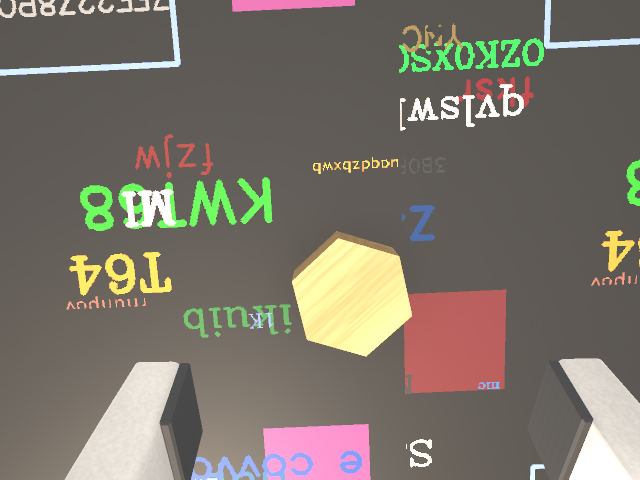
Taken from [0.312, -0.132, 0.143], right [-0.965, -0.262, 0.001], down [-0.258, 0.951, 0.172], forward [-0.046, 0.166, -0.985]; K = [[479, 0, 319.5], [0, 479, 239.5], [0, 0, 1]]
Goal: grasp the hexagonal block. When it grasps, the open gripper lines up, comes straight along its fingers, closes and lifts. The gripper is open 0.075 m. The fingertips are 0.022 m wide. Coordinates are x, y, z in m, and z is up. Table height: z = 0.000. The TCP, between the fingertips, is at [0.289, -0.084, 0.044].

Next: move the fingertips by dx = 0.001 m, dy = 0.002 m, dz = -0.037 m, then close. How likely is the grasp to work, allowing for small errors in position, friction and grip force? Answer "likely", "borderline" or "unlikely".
borderline
